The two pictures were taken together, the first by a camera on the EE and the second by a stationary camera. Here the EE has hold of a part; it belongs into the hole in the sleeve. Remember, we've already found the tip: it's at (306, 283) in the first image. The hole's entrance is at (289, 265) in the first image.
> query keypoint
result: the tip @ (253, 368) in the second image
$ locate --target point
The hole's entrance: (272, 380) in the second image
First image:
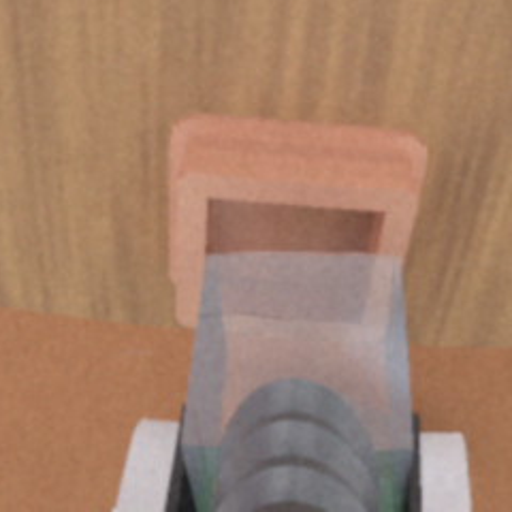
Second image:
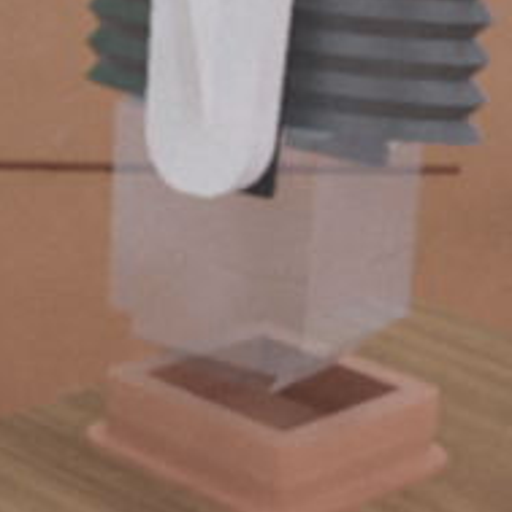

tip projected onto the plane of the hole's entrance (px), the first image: (306, 273)

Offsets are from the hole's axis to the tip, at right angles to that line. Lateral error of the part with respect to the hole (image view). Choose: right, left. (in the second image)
Left
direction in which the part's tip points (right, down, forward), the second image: [-0.01, 0.95, 0.33]

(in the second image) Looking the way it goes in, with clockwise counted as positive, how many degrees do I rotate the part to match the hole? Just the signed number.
+6
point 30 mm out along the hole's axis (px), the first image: (283, 457)

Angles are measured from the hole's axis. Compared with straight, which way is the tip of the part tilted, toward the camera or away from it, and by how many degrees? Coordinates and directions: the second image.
Toward the camera, 2°

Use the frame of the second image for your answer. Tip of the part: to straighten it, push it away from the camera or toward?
Away
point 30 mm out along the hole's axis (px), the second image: (297, 147)

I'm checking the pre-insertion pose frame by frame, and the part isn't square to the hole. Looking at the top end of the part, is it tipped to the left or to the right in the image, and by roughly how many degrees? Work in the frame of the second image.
To the left, about 2°

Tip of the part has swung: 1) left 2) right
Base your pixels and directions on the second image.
2
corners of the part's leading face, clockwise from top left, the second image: (179, 368), (240, 343), (326, 368), (267, 394)
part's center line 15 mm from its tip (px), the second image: (260, 251)
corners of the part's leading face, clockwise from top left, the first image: (255, 251), (355, 252), (353, 312), (259, 311)
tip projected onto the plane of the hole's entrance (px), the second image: (252, 381)
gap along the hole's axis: 0.18 cm

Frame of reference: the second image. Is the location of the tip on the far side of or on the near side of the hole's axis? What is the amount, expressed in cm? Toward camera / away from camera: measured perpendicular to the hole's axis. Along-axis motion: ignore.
near side, 0.11 cm

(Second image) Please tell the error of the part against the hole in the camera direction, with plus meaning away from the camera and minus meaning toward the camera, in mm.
-1.1 mm

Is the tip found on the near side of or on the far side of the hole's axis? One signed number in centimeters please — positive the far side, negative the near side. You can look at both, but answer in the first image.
0.15
